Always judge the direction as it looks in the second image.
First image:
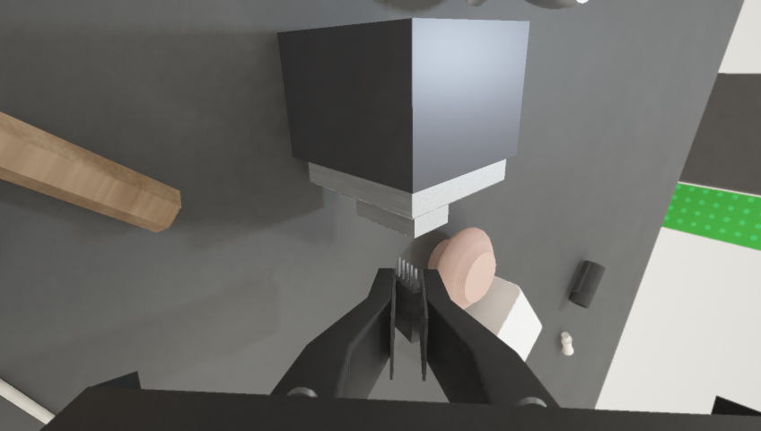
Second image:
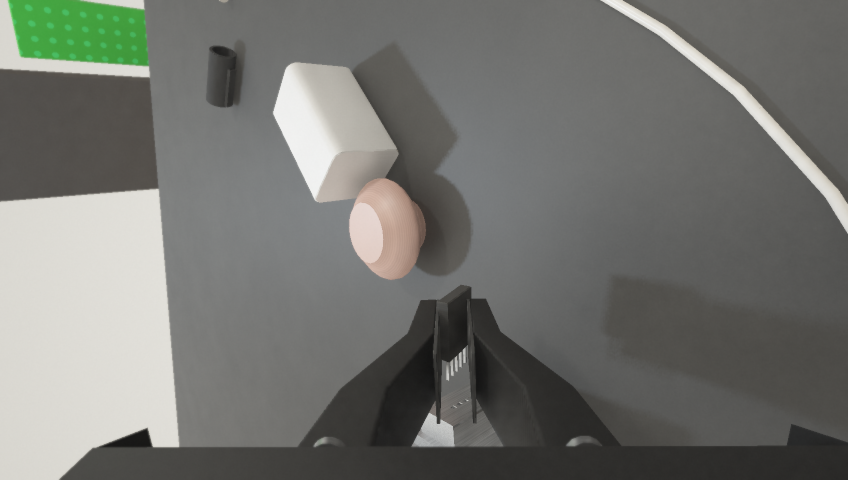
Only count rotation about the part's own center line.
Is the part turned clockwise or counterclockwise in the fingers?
clockwise
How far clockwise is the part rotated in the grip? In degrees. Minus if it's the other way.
30
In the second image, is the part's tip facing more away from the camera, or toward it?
away
